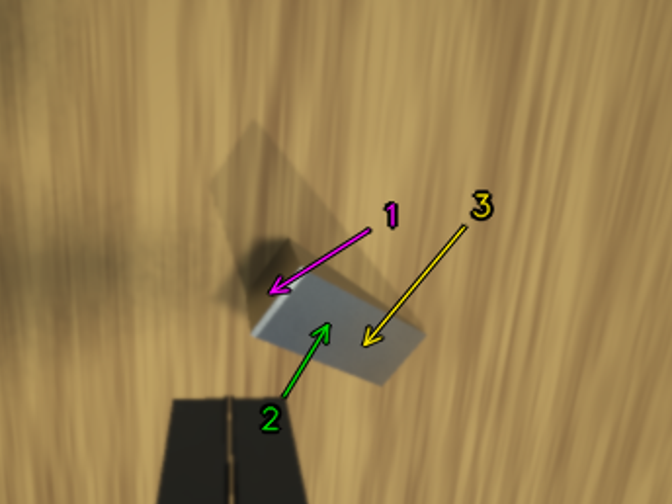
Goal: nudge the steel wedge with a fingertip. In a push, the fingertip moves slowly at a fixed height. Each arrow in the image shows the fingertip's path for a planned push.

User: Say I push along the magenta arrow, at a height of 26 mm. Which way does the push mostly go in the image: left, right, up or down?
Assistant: left

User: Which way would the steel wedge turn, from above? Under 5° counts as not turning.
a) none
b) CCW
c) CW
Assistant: b
